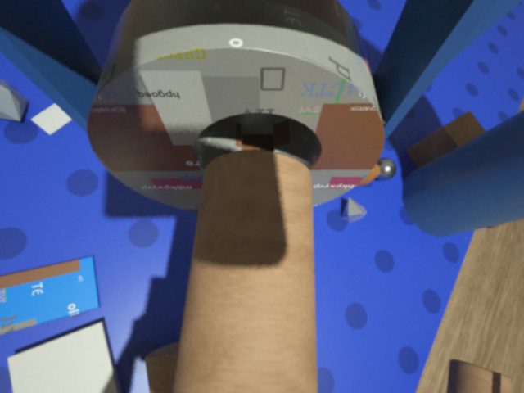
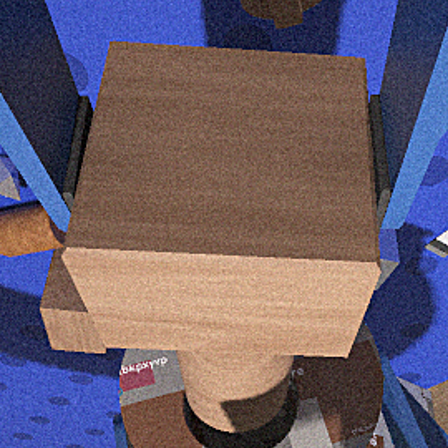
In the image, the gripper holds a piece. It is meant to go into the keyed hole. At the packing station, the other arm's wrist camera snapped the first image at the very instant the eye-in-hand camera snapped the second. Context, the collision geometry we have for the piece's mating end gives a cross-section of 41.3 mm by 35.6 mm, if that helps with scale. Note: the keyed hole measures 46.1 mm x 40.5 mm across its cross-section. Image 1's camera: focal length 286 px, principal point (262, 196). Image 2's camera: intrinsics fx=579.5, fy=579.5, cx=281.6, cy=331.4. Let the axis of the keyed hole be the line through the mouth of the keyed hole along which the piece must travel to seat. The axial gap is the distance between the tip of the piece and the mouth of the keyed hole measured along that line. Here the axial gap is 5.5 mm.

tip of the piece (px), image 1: (258, 176)
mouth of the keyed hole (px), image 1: (257, 156)
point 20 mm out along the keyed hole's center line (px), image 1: (257, 212)
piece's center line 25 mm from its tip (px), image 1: (253, 250)
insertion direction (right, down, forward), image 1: [-0.01, -0.90, 0.43]
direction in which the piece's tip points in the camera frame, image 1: [0.05, -0.92, 0.40]
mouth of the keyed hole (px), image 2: (240, 399)
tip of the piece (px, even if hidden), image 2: (236, 383)
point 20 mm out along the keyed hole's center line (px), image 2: (237, 380)
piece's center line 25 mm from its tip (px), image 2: (236, 353)
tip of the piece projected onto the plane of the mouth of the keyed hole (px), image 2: (237, 388)
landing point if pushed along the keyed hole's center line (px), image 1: (258, 162)

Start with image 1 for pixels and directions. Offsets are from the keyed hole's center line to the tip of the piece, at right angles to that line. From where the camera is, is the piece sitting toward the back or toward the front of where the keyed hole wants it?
back

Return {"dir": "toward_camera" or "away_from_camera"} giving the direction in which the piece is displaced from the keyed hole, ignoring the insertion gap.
{"dir": "away_from_camera"}

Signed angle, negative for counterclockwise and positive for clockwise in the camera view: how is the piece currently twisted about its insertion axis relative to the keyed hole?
17.4°

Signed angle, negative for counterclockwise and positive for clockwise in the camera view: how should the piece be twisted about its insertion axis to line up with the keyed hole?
-17.4°

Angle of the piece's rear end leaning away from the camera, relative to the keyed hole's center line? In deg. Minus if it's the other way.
1.8

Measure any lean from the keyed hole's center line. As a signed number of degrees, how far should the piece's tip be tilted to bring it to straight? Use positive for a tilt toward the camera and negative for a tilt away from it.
-1.8°

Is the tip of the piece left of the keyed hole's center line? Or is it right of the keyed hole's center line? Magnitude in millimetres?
right, 0.1 mm

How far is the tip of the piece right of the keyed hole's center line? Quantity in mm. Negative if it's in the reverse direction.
0.1

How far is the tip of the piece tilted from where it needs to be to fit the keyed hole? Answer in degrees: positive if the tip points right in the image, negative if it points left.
+3.3°

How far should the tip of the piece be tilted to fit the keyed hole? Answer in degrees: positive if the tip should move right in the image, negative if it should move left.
-3.3°

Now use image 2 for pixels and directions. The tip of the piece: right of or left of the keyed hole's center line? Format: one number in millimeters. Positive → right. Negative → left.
-0.5
